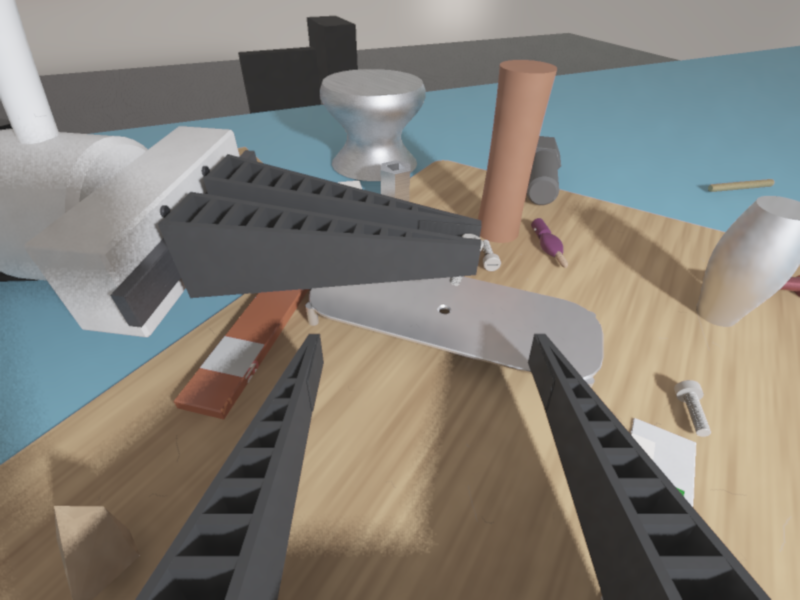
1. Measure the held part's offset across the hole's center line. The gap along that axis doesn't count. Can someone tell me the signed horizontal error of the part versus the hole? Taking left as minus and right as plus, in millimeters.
+2.9 mm

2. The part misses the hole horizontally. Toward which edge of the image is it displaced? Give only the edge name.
right

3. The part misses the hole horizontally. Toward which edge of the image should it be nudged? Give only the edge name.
left

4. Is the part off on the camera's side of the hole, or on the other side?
the camera's side

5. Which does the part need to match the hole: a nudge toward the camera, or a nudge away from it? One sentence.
It needs a nudge away from the camera.
